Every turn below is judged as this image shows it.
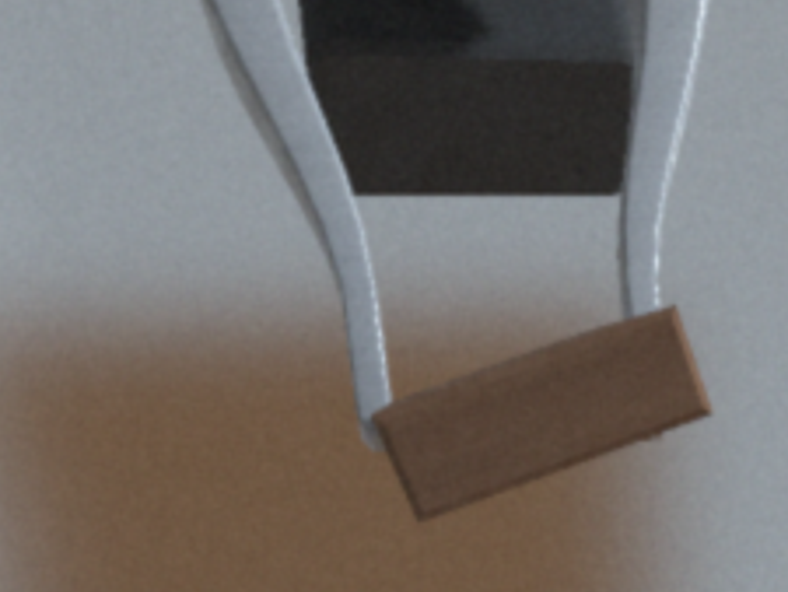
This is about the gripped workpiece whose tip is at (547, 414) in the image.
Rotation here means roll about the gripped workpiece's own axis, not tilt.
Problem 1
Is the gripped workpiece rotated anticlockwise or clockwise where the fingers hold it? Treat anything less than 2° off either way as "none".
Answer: anticlockwise
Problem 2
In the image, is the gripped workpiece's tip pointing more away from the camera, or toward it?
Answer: toward
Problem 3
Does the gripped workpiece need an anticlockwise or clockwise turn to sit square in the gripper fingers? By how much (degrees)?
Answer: clockwise, 17°
